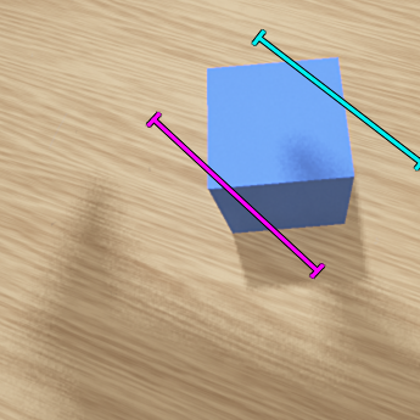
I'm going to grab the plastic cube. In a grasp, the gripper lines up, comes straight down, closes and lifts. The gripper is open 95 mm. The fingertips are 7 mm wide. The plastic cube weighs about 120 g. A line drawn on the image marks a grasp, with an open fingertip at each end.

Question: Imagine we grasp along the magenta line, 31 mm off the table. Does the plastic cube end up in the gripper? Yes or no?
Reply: No
